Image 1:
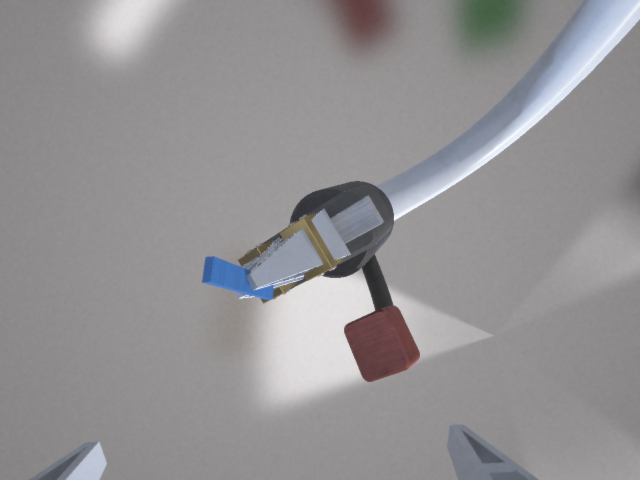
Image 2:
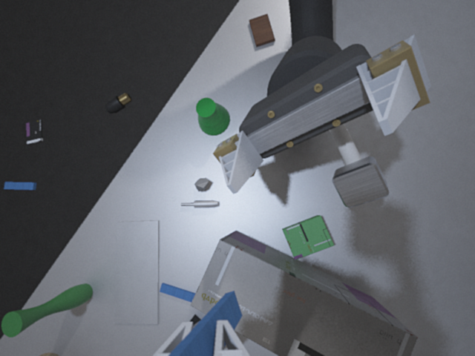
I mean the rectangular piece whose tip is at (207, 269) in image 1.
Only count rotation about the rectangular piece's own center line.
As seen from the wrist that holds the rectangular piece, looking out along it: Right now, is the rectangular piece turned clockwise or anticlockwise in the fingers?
Anticlockwise
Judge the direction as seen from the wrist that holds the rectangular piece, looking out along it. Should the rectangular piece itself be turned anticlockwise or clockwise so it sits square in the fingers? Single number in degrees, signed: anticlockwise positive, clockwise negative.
-18
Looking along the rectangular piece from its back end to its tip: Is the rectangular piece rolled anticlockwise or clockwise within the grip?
Anticlockwise
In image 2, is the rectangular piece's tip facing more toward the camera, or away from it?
Away
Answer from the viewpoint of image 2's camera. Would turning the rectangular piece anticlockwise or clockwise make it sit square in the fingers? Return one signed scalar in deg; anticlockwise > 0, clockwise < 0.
-18
